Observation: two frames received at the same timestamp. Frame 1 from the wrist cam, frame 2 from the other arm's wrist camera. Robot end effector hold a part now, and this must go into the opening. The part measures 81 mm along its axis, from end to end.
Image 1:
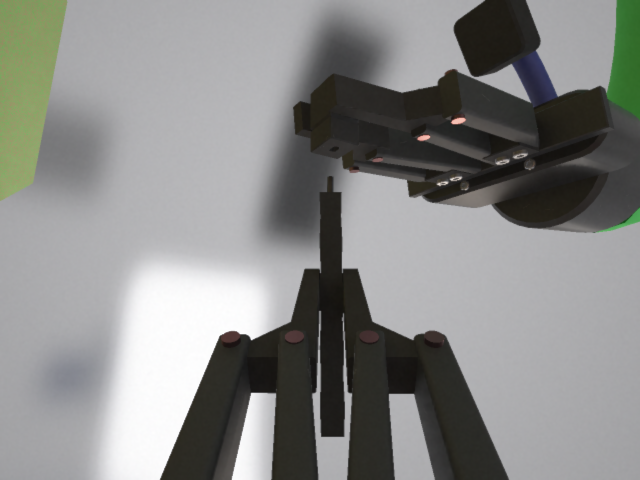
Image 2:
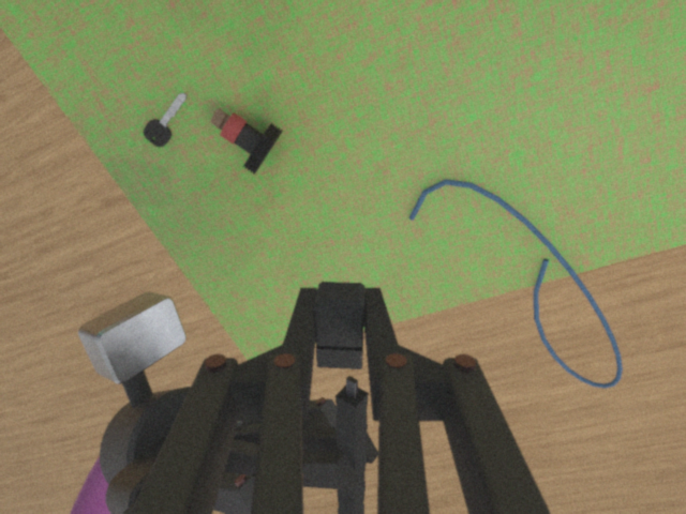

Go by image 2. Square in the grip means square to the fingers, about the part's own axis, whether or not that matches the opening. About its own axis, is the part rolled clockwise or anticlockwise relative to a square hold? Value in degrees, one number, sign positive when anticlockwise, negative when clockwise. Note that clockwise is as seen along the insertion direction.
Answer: -1
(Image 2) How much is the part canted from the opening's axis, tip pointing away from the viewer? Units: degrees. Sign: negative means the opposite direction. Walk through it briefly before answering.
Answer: Tip at [352, 379]
50 mm back along its center line: [351, 479]
If it were straight, that would be at [351, 479]
The difference has a component of 0.0 px toward the viewer
At about 2.53 px/mm, that's 0.0 / 2.53 = 0.0 mm
Its tail end leans asin(0.0 / 50) = 0° that way
=> 0
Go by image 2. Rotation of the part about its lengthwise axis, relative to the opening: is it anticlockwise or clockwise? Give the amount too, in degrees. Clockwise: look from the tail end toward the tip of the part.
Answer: Anticlockwise, 32°
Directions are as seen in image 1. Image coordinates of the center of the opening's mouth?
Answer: [334, 149]
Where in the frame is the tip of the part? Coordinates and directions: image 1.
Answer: [330, 178]
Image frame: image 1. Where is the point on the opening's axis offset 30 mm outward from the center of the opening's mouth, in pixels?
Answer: [335, 234]
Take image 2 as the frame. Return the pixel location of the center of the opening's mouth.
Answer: [340, 355]
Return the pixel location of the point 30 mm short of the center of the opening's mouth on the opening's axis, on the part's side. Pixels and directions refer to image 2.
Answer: [341, 423]
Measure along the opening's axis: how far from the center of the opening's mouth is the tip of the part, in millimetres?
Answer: 9.2 mm
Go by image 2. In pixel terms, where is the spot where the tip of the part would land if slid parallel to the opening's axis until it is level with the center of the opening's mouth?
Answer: [352, 357]
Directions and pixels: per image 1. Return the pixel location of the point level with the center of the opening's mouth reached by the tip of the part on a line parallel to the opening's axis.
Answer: [330, 153]
